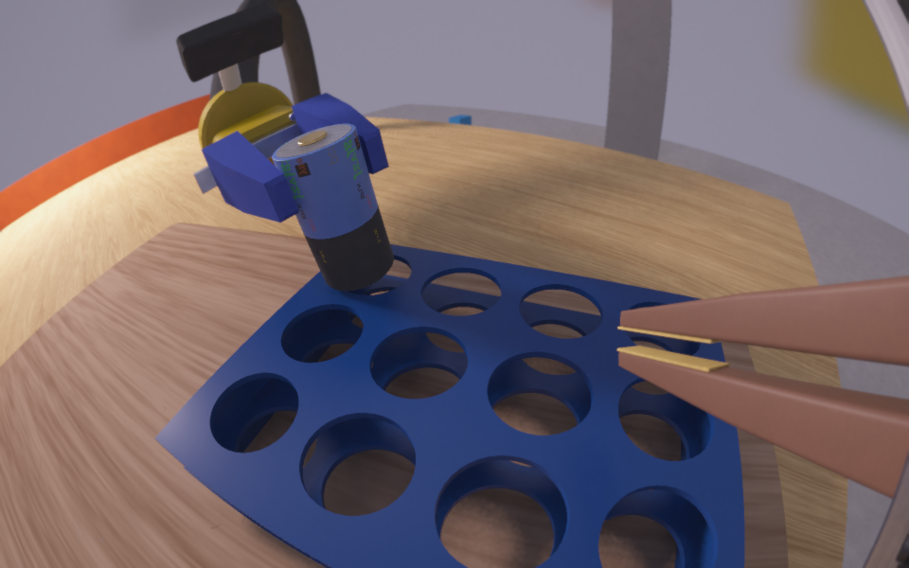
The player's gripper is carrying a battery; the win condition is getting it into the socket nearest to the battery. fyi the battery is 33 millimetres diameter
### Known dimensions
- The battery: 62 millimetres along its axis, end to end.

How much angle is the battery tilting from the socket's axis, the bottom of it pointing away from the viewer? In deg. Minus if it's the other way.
4
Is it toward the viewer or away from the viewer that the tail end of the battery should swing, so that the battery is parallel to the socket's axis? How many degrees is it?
Away, 4°
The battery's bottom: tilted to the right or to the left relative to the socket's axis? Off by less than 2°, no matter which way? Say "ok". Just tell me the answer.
Right
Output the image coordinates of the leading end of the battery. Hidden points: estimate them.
[358, 266]
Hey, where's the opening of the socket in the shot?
[375, 272]
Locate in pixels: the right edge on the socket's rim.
[410, 265]
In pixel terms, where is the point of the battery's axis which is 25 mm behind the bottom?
[341, 219]
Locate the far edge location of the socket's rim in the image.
[371, 255]
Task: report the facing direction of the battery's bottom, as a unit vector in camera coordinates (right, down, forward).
[0.15, 0.74, 0.66]
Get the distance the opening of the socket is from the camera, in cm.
17.4 cm
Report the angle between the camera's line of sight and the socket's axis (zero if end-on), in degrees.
58°
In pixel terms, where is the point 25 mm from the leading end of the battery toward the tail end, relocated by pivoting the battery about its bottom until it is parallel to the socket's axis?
[348, 216]
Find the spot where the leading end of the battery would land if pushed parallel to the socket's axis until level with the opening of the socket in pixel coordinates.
[360, 275]
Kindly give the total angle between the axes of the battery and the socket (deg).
9°
